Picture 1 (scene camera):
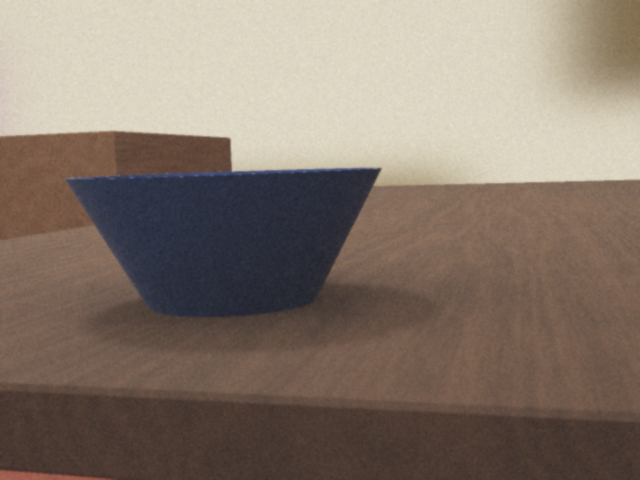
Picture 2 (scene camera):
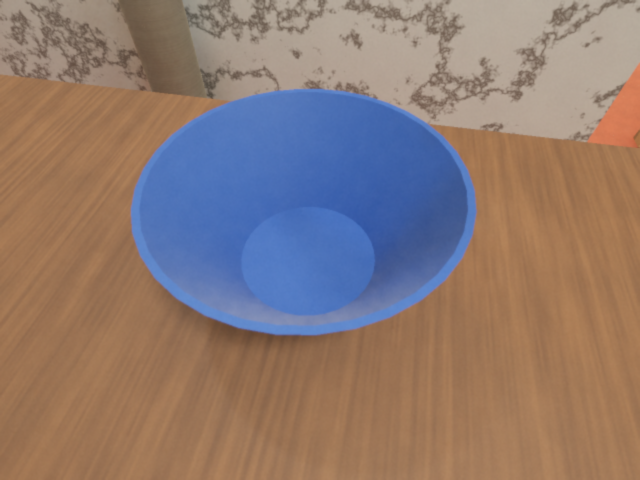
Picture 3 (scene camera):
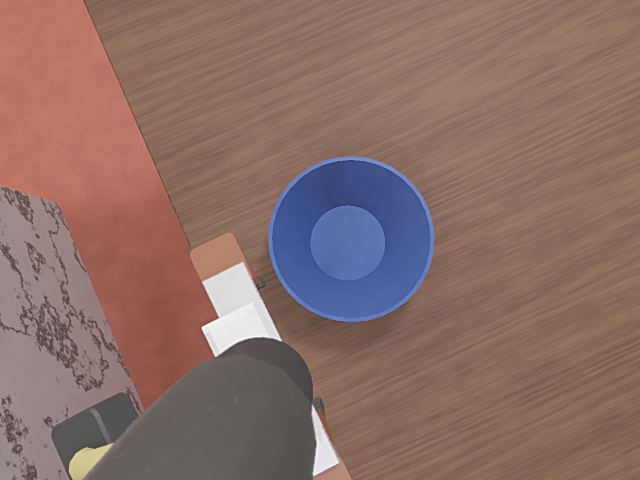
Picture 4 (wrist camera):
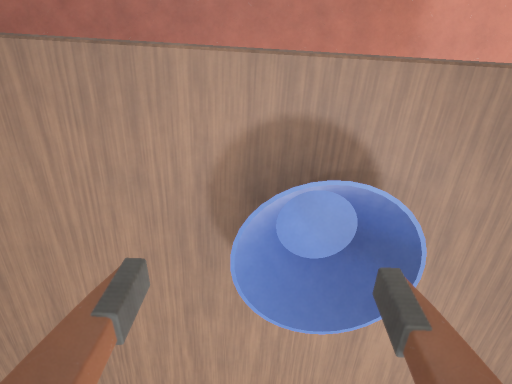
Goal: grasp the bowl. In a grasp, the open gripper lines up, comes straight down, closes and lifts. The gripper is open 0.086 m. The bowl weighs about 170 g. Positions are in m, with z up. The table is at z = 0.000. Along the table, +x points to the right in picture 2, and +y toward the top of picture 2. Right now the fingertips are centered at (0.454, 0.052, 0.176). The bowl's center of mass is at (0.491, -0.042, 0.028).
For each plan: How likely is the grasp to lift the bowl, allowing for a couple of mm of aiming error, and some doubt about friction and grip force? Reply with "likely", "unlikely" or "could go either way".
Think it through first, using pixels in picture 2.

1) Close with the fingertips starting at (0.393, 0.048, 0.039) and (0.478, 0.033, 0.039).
Open fingertips: (160, 115) and (288, 127)
Their height above the table: 0.039 m
Way in: a finger hits the bowl at (284, 94).
Answer: unlikely
